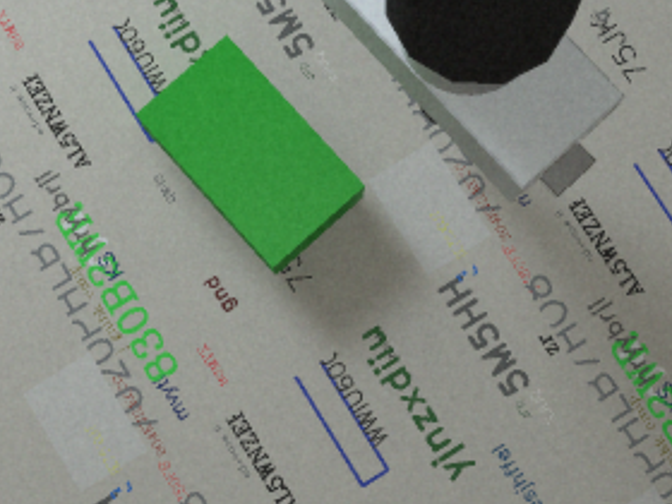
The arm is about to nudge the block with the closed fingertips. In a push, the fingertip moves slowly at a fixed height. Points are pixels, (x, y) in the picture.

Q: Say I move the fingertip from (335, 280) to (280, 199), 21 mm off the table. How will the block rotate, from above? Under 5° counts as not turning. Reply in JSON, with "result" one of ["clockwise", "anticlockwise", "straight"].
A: {"result": "straight"}
